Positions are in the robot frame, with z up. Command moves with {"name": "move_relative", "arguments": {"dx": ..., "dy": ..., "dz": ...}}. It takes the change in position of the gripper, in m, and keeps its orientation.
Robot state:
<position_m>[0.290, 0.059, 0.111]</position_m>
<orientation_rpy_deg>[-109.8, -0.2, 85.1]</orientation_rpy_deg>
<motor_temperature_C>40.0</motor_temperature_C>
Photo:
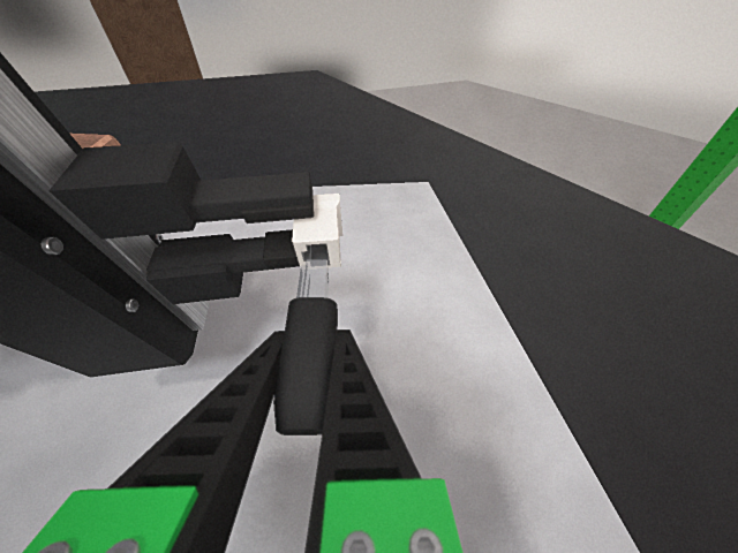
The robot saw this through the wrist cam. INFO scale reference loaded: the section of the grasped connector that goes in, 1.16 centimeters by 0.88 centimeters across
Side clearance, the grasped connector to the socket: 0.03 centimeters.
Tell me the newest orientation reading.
[-109.8, -0.2, 85.1]
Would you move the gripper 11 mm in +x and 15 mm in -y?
{"name": "move_relative", "arguments": {"dx": 0.011, "dy": -0.015, "dz": 0.000}}
